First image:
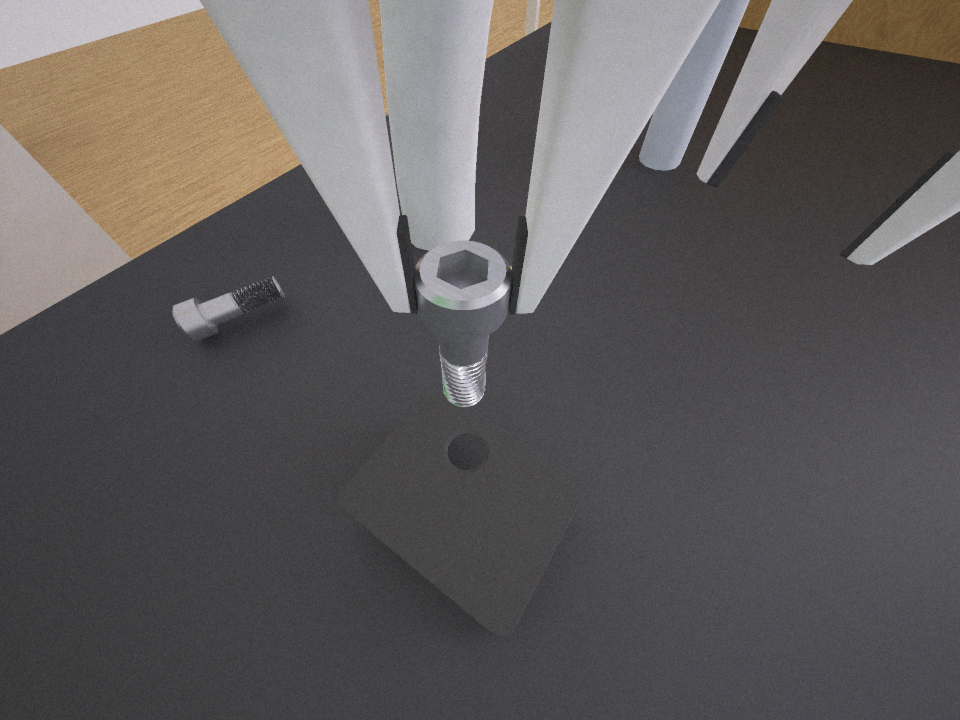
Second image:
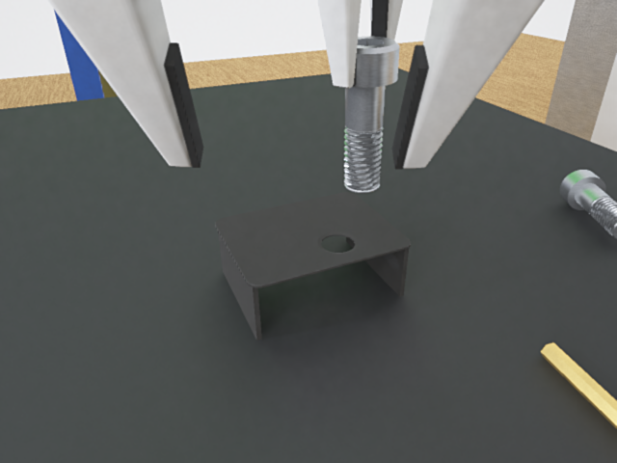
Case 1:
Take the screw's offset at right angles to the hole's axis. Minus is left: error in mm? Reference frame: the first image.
1.6 mm

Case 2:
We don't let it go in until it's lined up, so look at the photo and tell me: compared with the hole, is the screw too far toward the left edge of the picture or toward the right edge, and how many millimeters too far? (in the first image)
Toward the right edge, 1.6 mm

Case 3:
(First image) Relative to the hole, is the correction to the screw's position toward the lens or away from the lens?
Toward the lens

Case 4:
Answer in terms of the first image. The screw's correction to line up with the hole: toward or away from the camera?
Toward

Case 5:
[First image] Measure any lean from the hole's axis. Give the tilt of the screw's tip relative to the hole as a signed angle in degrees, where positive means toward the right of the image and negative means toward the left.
-2.1°

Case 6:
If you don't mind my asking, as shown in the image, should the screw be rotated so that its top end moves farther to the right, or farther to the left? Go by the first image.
Its top end should move 2.1° farther to the left.

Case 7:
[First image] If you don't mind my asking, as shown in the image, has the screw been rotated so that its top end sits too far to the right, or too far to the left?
Its top end sits 2.1° too far to the right.
